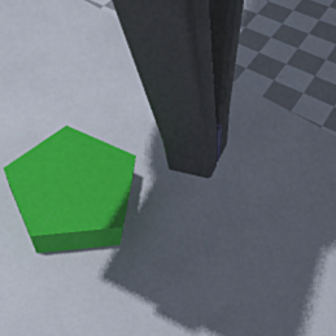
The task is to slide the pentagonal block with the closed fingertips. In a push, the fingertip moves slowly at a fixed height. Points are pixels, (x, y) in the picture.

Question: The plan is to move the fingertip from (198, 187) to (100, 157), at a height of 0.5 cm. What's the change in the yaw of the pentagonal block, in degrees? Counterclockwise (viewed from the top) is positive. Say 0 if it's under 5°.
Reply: 38

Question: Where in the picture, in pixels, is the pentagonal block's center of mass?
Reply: (72, 190)

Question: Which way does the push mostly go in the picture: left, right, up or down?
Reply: left
